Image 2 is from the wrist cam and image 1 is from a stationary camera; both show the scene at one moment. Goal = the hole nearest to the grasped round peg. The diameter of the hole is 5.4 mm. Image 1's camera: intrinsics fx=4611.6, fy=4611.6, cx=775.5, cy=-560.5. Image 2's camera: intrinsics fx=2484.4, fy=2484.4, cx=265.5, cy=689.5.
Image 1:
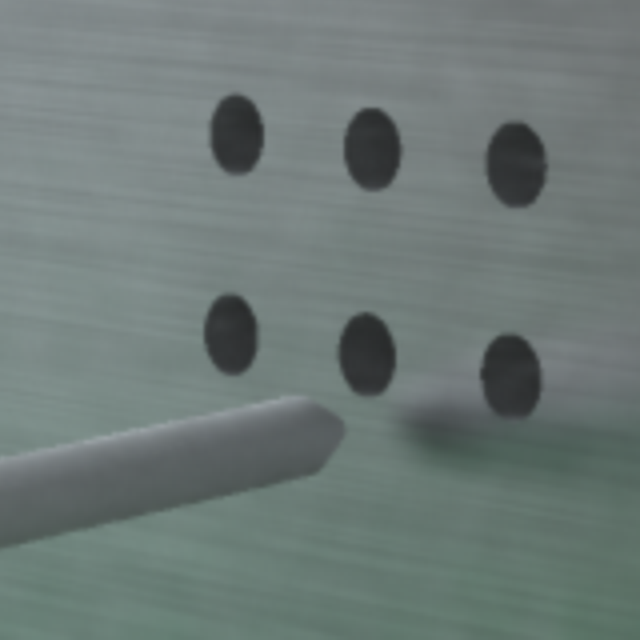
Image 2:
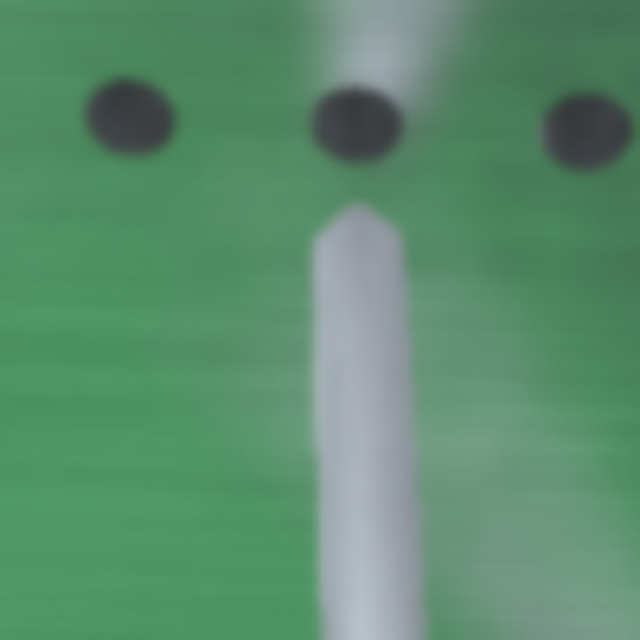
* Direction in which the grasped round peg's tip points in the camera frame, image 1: [0.61, 0.02, 0.79]
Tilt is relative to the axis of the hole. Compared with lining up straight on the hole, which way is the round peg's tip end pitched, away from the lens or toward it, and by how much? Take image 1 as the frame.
Away from the lens, 4°
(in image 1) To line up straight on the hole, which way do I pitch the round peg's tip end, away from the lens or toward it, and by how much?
Toward the lens, 4°
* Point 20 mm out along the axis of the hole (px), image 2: (337, 347)
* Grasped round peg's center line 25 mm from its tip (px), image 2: (369, 530)
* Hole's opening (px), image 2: (356, 125)
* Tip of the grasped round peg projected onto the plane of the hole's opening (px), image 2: (359, 188)
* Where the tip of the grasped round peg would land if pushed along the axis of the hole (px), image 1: (368, 424)
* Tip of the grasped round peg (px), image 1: (334, 428)
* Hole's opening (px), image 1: (367, 355)
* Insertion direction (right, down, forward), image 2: [0.07, -0.73, 0.68]
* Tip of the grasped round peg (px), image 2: (357, 217)
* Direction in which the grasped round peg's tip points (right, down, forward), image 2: [0.00, -0.76, 0.65]
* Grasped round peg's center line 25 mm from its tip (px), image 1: (44, 494)
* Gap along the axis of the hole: 2.9 mm
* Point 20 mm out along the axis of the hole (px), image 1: (125, 383)
